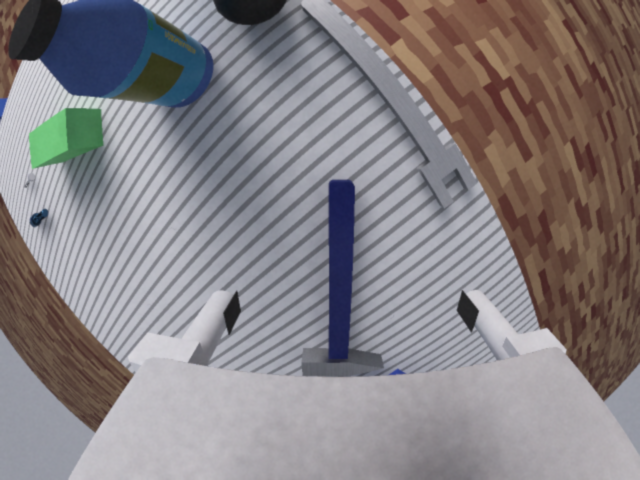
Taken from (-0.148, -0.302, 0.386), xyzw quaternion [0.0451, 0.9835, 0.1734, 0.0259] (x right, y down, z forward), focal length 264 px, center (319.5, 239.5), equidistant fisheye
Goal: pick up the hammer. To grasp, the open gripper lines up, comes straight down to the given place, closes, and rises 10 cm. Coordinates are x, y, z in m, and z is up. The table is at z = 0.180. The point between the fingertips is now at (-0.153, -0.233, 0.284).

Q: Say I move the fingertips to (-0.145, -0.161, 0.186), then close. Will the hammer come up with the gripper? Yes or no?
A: Yes

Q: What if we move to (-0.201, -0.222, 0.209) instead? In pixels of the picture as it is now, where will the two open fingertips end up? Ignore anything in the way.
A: (337, 253) and (470, 253)

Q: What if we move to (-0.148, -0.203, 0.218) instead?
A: (268, 287) and (412, 287)

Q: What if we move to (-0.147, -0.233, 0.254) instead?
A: (246, 273) and (430, 274)

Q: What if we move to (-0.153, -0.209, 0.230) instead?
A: (270, 287) and (423, 287)
